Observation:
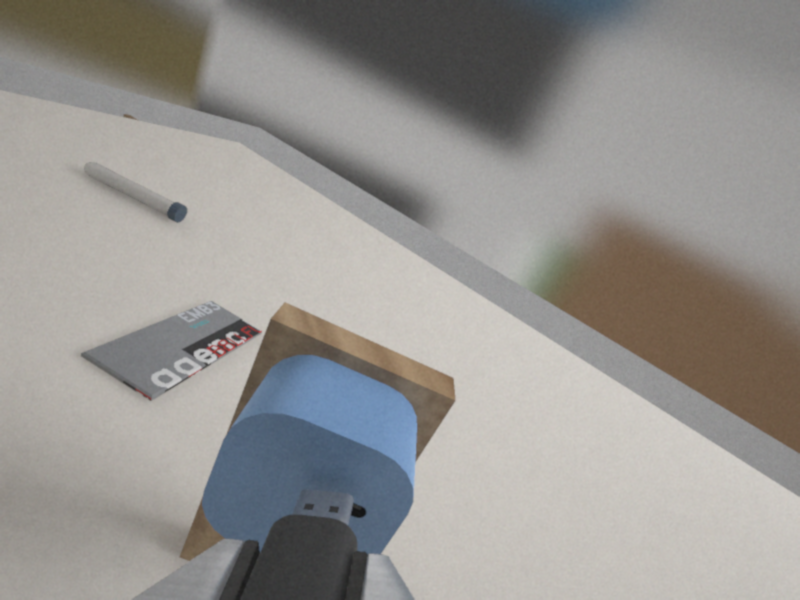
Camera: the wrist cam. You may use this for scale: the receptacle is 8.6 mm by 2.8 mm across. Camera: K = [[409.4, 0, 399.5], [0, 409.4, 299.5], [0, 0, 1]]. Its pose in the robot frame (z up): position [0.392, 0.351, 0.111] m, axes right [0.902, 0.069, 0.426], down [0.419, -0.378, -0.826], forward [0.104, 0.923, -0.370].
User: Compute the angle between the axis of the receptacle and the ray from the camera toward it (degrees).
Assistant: 50

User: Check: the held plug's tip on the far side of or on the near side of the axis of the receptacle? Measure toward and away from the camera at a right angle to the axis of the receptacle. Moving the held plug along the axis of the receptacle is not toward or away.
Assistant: Near side

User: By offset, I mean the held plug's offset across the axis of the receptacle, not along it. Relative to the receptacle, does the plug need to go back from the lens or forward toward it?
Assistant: Back from the lens, 3 mm.

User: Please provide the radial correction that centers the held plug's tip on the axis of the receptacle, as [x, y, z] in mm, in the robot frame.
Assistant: [3.1, 0.0, -2.7]

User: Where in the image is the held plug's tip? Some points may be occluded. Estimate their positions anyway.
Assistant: (327, 496)

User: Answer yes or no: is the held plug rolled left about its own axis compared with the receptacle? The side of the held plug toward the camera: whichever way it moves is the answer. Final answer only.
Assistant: Yes

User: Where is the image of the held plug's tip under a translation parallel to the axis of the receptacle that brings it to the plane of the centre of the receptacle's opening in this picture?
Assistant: (329, 486)

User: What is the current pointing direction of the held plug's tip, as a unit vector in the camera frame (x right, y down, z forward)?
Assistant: [0.07, -0.35, 0.93]

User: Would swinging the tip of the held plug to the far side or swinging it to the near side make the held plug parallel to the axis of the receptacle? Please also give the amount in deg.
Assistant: 1° to the near side

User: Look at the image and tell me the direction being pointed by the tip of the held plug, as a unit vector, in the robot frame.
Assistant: [0.02, 1.00, -0.02]

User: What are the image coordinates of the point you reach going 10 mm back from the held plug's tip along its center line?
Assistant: (308, 557)

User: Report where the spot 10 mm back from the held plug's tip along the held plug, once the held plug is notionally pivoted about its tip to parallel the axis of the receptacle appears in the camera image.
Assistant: (309, 559)

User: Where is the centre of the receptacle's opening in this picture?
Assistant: (341, 505)

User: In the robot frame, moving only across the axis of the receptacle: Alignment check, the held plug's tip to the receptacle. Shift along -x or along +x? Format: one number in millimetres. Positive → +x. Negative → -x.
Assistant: 3

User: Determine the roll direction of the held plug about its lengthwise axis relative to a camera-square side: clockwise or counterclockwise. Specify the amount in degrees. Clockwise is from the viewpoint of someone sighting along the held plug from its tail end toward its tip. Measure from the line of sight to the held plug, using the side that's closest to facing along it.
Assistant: 13° counterclockwise

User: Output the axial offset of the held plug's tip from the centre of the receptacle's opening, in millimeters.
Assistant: 2
